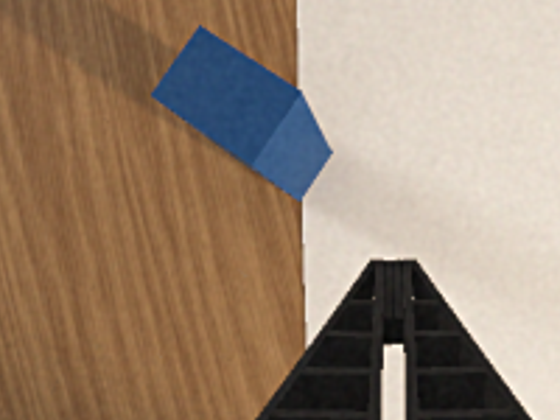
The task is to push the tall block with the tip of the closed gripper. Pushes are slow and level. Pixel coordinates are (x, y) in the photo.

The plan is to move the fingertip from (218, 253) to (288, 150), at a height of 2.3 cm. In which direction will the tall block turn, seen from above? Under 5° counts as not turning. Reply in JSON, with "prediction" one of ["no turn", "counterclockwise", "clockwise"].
{"prediction": "counterclockwise"}
